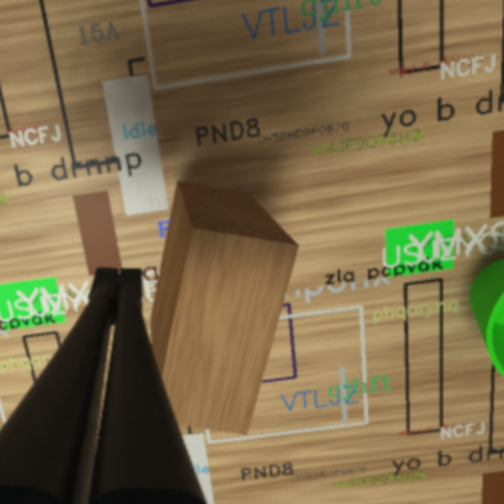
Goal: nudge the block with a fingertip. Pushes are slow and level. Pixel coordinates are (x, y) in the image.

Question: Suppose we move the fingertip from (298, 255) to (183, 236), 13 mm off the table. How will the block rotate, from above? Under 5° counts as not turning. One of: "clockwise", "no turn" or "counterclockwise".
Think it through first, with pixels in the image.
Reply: In the image, it goes mostly left.
The center of mass is at (207, 289). Projected to the push's height, it's at (200, 266).
The push's line passes above the center of mass.
Pushing left, above the center of mass, turns it counterclockwise.
Answer: counterclockwise
